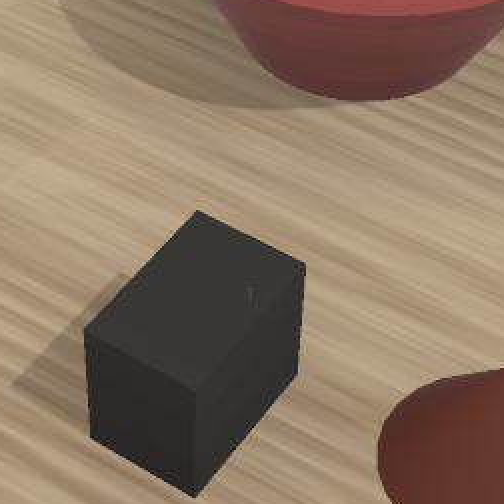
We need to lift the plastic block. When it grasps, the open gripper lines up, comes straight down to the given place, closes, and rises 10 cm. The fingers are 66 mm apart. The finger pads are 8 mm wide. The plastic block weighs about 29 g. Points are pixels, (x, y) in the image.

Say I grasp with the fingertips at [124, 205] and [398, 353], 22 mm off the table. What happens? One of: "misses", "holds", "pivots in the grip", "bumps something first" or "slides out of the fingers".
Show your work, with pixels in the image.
Way in: clear.
The fingers overlap it by 12 mm from their tips.
Width at the pads: 24 mm
Once gripped, the pads press on it head-on.
Weight: about 29 g
Center of mass: [195, 353], 18 mm horizontally from the middle of where it's gripped
The pads can hold that.
Answer: holds
